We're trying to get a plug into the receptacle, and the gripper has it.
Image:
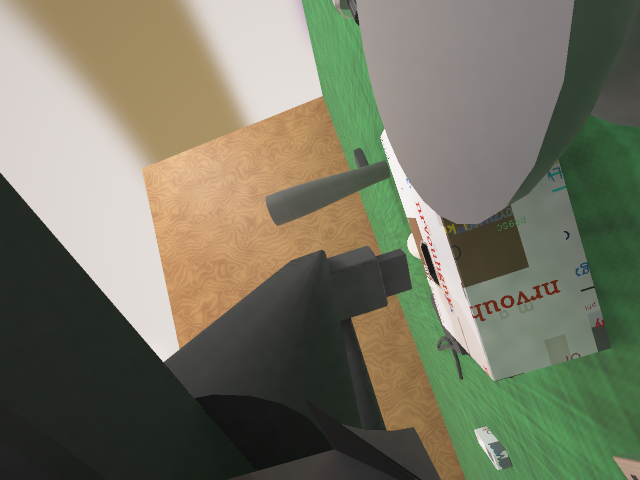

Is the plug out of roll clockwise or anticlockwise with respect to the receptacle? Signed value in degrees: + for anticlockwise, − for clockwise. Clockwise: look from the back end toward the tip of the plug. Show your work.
Across its tip, its midline runs from (401, 249) to (408, 283)
Matched to the receptacle, that would run from (399, 247) to (410, 285)
So it's rolled about 18° clockwise
Answer: -18

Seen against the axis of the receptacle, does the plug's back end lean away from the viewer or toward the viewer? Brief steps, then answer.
If it were straight, the plug would be seen about 81° from end-on
It's seen about 75° from end-on
Its back end leans 81 - 75 = 6° toward the viewer, so its tip points away from the viewer
Answer: Toward

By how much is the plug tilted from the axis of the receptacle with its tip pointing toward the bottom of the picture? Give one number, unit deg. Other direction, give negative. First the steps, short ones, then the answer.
Tip at (404, 266)
20 mm back along its center line: (354, 282)
If it were straight, that would be at (354, 283)
The difference has a component of 0.8 px toward the top of the picture
At about 2.71 px/mm, that's 0.8 / 2.71 = 0.3 mm
Its back end leans asin(0.3 / 20) = 1° that way, so its tip points toward the bottom of the picture
Answer: 1

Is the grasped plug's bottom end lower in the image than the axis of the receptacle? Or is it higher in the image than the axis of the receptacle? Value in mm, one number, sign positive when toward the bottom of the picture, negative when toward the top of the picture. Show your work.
Tip at (404, 266), receptacle at (429, 263)
Gap along the axis ≈ 8.9 mm
Pushed straight in, it lands at (428, 259)
Its miss has a component of 4.4 px toward the top of the picture
Scale that way ≈ 2.75 px/mm
Offset = 4.4 / 2.75 = 1.6 mm
Answer: -1.6

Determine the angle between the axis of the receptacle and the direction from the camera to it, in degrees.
76

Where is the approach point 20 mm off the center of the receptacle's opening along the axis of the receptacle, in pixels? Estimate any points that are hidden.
(378, 280)

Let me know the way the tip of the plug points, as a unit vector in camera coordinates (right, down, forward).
[0.95, -0.30, 0.01]
